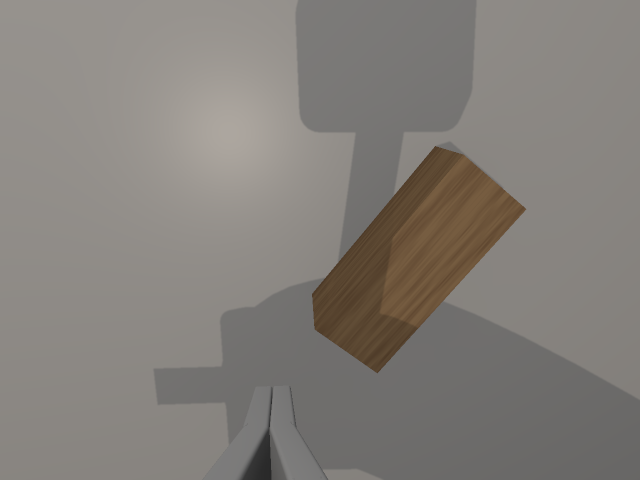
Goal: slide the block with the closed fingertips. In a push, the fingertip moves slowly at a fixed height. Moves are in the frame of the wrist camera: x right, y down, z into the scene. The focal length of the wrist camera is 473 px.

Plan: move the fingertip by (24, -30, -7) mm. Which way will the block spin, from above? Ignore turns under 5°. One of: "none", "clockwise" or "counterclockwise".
none
